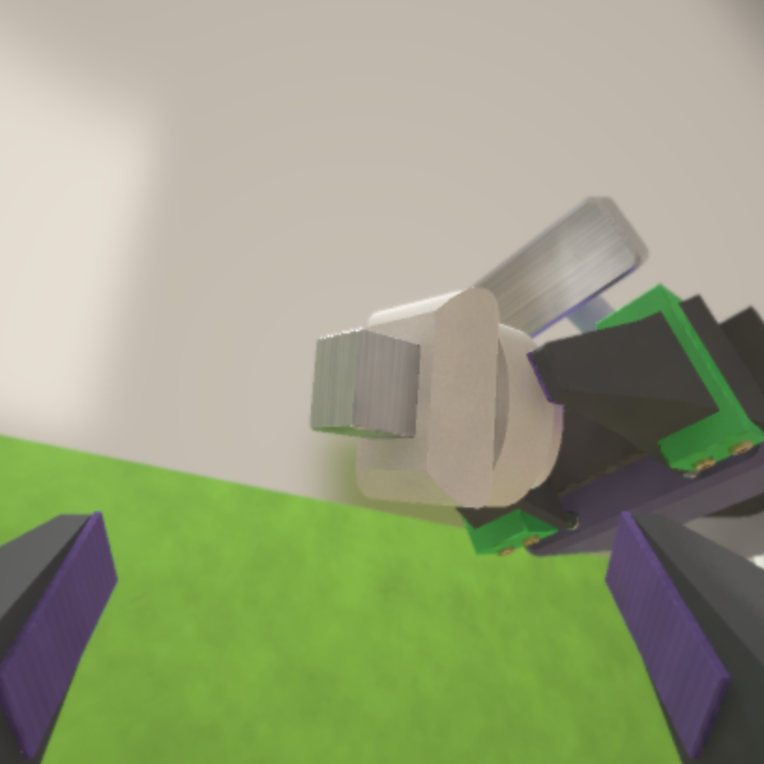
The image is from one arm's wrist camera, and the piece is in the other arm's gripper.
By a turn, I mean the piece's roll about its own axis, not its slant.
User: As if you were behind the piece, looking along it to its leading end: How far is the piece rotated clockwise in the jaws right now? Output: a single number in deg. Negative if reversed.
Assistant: -27
